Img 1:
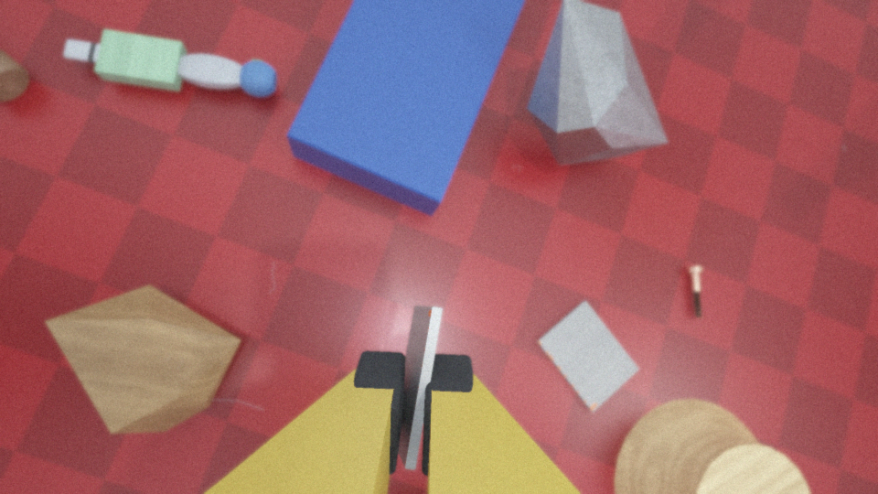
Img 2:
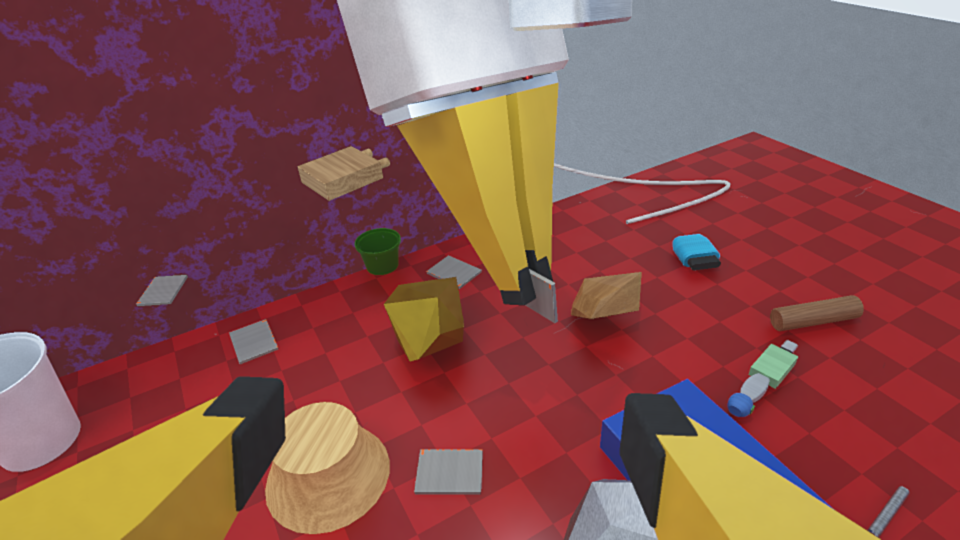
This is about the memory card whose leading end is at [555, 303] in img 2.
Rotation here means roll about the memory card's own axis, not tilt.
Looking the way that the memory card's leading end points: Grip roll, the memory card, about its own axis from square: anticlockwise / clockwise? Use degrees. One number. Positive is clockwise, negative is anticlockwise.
11
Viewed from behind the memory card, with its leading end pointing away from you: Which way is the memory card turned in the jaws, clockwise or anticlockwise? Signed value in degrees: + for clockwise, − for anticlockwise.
11
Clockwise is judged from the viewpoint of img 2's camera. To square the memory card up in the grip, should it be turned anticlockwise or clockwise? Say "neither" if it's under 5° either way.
Clockwise
